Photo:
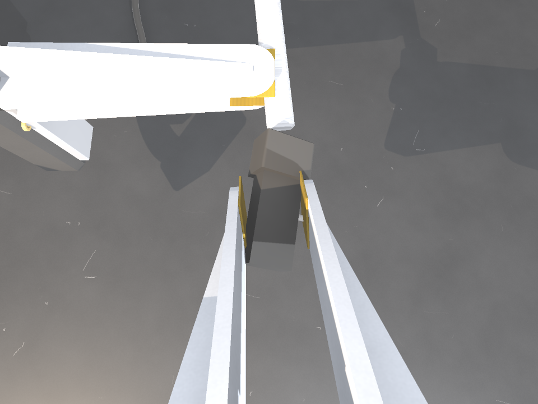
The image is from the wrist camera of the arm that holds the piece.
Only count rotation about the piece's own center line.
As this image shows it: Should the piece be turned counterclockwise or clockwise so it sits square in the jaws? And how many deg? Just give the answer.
27 deg counterclockwise
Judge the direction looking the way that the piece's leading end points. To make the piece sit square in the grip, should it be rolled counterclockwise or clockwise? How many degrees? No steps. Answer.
27 deg counterclockwise
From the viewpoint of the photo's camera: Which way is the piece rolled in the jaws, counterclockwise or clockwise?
Clockwise
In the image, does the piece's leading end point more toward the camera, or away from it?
Away
